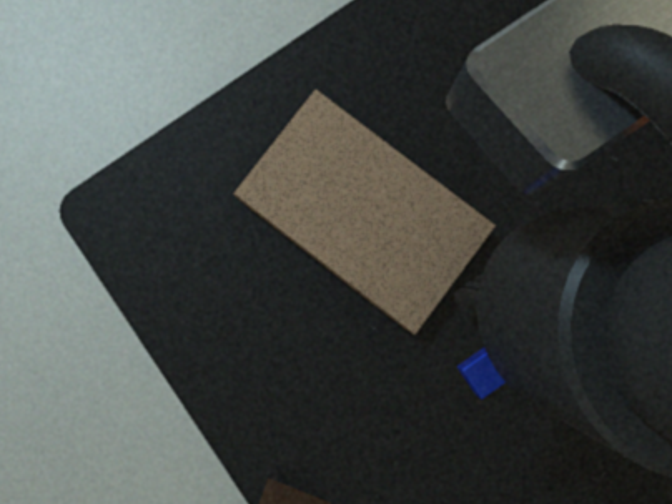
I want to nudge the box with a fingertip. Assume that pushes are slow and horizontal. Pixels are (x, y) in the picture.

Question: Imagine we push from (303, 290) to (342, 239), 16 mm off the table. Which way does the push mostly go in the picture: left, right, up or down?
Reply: up

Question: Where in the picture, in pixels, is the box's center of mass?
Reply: (360, 210)

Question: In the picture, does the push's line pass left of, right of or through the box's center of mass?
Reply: Through it

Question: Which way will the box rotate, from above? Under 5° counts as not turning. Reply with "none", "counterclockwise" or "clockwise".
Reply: none
